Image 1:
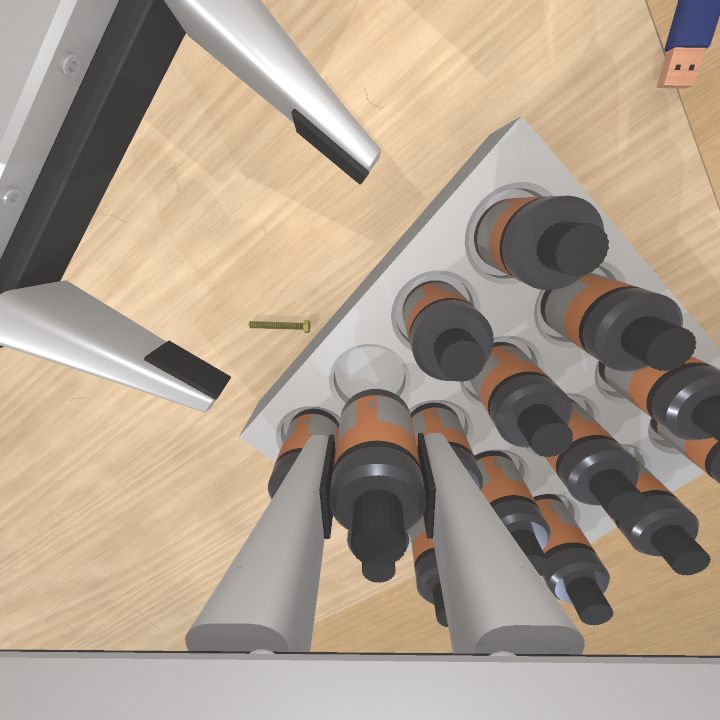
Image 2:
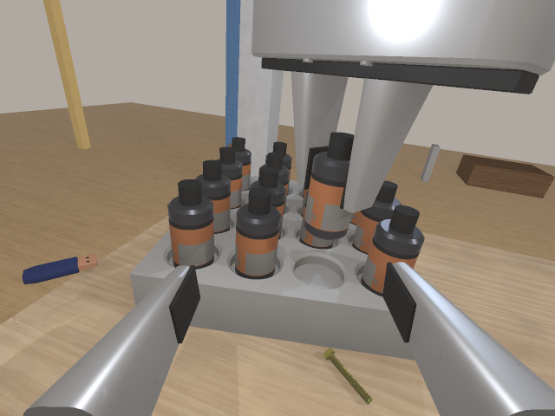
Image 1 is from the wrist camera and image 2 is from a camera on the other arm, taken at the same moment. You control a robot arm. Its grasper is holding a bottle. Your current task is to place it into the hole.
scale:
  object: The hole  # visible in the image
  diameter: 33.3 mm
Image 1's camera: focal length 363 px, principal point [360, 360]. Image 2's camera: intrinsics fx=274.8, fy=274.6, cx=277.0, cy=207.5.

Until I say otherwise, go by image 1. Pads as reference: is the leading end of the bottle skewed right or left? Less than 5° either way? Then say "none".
none
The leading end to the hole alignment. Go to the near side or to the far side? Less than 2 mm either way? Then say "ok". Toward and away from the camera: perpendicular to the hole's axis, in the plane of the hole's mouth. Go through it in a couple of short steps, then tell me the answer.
Image 1: leading end at [375, 417], hole at [369, 382]
Image 2: leading end at [324, 229], hole at [319, 269]
Let g be the gap along the axis, d the offset away from image 1's camera, and s the offset to the right in image 1
s ≈ 2.4 mm
In image 1 it looks 13.5 mm out along the axis: 0.45 g + 0.89 d - 0.01 s = 13.5
In image 2 it looks 23.9 mm out along the axis: 0.8 g + 0.47 d + 0.38 s = 23.9
Solving: g = 28.2 mm, d = 0.9 mm
Answer: ok
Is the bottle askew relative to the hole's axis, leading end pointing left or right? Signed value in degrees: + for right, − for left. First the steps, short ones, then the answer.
Leading end at [375, 417]
50 mm back along its center line: [377, 520]
If it were straight, that would be at [377, 520]
The difference has a component of 0.0 px left
At about 3.85 px/mm, that's 0.0 / 3.85 = 0.0 mm
Its tail end leans asin(0.0 / 50) = 0° that way
Answer: 0
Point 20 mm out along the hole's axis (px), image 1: [369, 404]
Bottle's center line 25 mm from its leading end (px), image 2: [332, 192]
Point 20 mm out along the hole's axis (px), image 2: [324, 243]
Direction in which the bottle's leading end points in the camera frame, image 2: [-0.09, 0.89, 0.44]
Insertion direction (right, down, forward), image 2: [-0.09, 0.89, 0.44]
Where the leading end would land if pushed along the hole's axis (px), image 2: [317, 266]
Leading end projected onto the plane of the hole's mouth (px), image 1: [374, 383]
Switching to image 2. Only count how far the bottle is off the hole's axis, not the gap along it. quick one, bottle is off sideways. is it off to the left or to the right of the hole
to the left
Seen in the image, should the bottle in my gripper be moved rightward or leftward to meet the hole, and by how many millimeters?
Rightward, 1.3 mm
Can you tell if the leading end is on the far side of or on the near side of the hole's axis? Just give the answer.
Far side
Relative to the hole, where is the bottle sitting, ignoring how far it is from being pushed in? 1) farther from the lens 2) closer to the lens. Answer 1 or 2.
1
